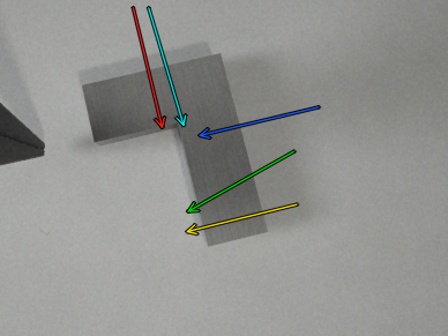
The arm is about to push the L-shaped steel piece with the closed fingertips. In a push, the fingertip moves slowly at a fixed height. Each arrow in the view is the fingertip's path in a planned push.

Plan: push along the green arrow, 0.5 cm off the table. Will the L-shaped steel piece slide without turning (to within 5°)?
No
